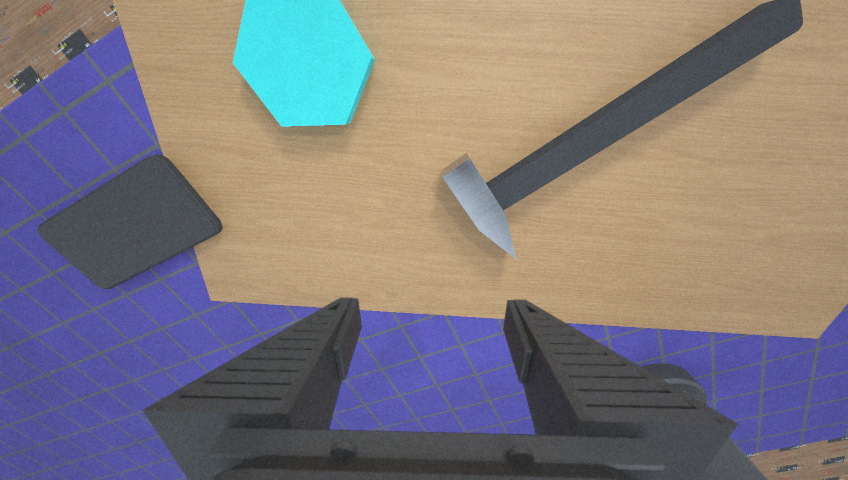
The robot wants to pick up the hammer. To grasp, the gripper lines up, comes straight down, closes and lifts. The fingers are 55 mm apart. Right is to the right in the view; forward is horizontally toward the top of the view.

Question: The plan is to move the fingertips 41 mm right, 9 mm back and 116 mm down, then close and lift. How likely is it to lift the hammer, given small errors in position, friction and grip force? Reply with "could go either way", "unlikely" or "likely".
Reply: likely
